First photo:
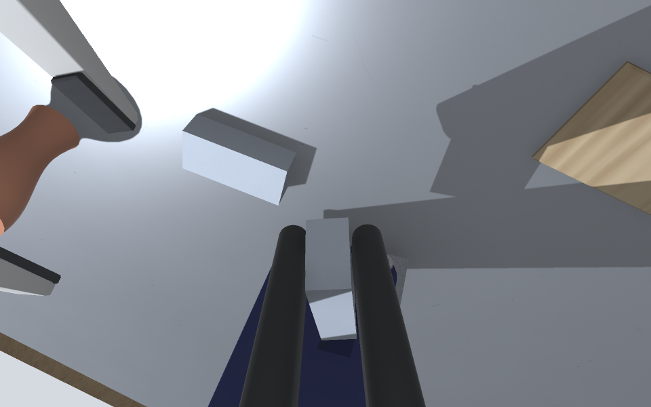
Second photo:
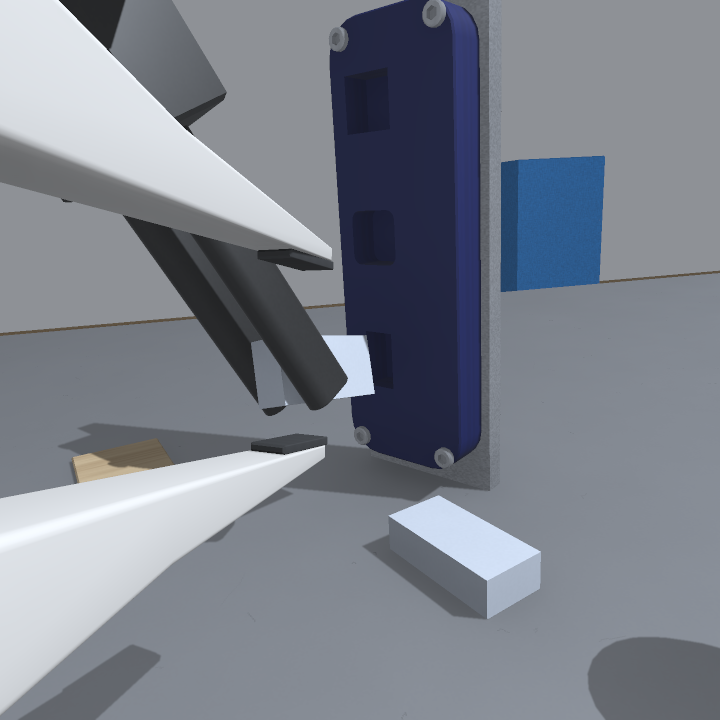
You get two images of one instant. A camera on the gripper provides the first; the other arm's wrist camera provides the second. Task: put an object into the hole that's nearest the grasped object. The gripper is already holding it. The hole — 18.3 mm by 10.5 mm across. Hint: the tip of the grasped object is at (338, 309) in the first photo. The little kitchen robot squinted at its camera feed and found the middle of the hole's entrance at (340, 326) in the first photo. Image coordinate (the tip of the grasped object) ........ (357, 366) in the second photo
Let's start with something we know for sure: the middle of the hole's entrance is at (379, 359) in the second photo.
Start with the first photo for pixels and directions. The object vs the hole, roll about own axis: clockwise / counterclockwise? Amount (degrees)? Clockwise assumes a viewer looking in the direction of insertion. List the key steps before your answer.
Across its tip, its midline runs from (321, 310) to (355, 308)
Matched to the hole, that would run from (322, 305) to (354, 313)
So it's rolled about 16° counterclockwise
Final answer: 16° counterclockwise
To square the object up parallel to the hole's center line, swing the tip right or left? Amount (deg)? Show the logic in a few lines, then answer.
Tip at (338, 309)
30 mm back along its center line: (330, 266)
If it were straight, that would be at (339, 246)
The difference has a component of 8.4 px left
At about 4.06 px/mm, that's 8.4 / 4.06 = 2.1 mm
Its back end leans asin(2.1 / 30) = 4° that way, so its tip points right
Final answer: 4° left
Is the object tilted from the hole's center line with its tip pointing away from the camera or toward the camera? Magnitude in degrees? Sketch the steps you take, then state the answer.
Tip at (338, 309)
30 mm back along its center line: (330, 266)
If it were straight, that would be at (339, 246)
The difference has a component of 18.6 px toward the camera
At about 3.24 px/mm, that's 18.6 / 3.24 = 5.7 mm
Its back end leans asin(5.7 / 30) = 11° that way, so its tip points away from the camera
Final answer: 11° away
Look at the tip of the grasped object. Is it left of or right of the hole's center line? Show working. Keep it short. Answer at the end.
Tip at (338, 309), hole at (340, 326)
Gap along the axis ≈ 11.6 mm
Pushed straight in, it lands at (338, 328)
Its miss has a component of 2.8 px left
Scale that way ≈ 3.13 px/mm
Offset = 2.8 / 3.13 = 0.9 mm
Final answer: Left
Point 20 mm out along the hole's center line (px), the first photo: (341, 292)
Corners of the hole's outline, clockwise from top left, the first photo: (332, 299), (363, 306), (350, 357), (317, 349)
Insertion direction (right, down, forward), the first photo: [0.01, 0.70, 0.71]
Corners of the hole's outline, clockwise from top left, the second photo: (365, 330), (391, 334), (393, 389), (368, 384)
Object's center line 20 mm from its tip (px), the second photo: (313, 369)
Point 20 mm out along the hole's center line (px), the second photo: (338, 375)
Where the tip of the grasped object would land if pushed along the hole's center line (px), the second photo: (381, 358)
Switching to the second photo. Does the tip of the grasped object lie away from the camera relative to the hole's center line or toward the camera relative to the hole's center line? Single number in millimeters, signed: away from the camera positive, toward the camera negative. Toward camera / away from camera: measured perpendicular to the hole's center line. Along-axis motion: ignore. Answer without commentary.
-1.0
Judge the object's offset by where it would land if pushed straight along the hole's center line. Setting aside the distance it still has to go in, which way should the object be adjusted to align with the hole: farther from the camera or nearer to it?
Farther
